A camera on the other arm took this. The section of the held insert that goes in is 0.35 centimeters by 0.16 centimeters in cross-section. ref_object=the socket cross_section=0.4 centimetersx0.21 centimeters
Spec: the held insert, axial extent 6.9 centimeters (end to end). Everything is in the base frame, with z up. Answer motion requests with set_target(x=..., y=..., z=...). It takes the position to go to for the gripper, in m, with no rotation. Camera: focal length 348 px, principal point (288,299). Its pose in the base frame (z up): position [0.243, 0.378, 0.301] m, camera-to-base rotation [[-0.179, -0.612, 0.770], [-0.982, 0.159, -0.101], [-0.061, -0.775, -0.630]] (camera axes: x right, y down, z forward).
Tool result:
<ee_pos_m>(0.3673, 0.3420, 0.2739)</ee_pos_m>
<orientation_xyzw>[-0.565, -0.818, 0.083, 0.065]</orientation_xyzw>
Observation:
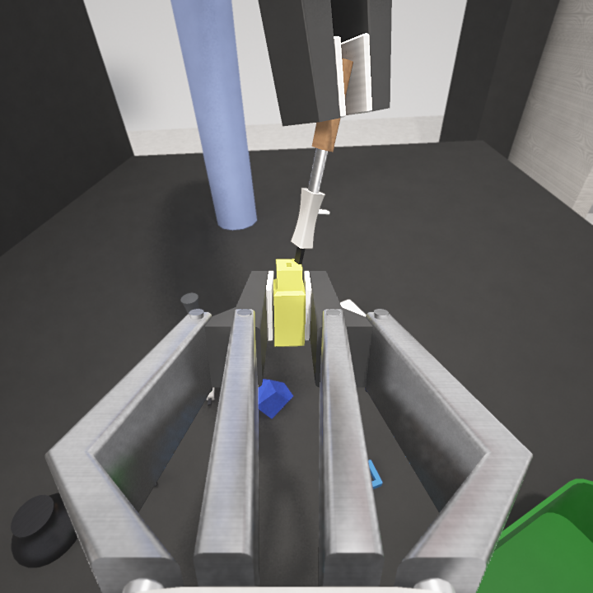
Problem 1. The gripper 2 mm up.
set_target(x=0.3673, y=0.3420, z=0.2759)
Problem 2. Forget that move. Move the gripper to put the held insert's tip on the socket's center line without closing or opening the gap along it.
set_target(x=0.3668, y=0.3457, z=0.2743)
